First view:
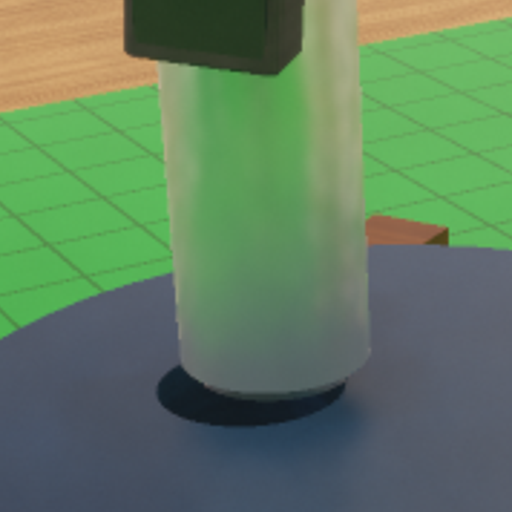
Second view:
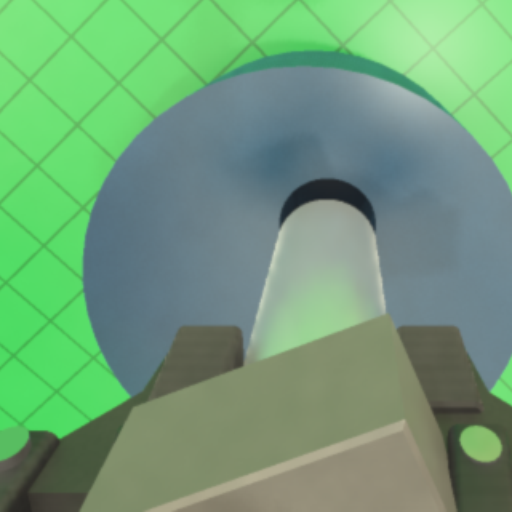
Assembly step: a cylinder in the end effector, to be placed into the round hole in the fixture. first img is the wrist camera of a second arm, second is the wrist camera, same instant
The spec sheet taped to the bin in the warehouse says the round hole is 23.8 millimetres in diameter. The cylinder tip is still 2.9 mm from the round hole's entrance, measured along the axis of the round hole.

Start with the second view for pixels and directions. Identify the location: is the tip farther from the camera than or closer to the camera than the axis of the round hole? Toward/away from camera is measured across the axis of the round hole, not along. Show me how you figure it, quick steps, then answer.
The second view: tip at [327, 242], round hole at [327, 224]
The first view: tip at [276, 366], round hole at [251, 385]
Let g be the gap along the axis, d the offset away from the second view's camera, and s the offset to the right in the second view
s ≈ 0.1 mm
In the second view it looks 4.4 mm out along the axis: 0.4 g + 0.92 d = 4.4
In the first view it looks 2.1 mm out along the axis: 0.91 g - 0.16 d + 0.39 s = 2.1
Solving: g = 2.9 mm, d = 3.5 mm
So: farther
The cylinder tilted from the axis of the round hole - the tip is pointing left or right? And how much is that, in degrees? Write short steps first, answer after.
Tip at [327, 242]
50 mm back along its center line: [318, 391]
If it were straight, that would be at [318, 391]
The difference has a component of 0.0 px right
At about 6.72 px/mm, that's 0.0 / 6.72 = 0.0 mm
Its tail end leans asin(0.0 / 50) = 0° that way
So: 0 degrees
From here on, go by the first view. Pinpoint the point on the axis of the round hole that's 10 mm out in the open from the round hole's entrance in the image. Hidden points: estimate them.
[246, 311]
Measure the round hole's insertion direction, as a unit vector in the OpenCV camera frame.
[0.04, 0.89, 0.44]
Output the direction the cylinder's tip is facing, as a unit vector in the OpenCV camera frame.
[0.04, 0.89, 0.44]
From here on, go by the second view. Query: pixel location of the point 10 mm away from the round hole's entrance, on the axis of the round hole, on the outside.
[326, 242]
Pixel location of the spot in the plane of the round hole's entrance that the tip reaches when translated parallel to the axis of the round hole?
[327, 237]
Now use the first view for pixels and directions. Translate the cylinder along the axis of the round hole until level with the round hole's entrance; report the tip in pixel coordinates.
[277, 387]
